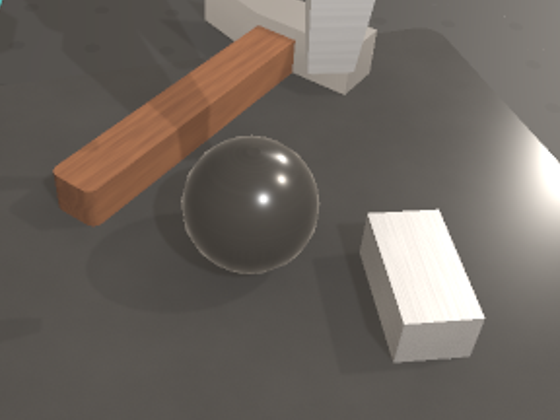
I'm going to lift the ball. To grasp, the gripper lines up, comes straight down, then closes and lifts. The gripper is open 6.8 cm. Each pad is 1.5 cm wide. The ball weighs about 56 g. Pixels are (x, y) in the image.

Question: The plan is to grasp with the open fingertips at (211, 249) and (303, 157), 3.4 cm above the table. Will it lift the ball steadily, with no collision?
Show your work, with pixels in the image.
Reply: Way in: clear.
The fingers overlap it by 2.3 cm from their tips.
Width at the pads: 5.4 cm
Once gripped, the pads press on it about 10° from head-on.
Weight: about 56 g
Center of mass: (250, 205), 0.5 cm horizontally from the middle of where it's gripped
The pads can hold that.
Answer: Yes
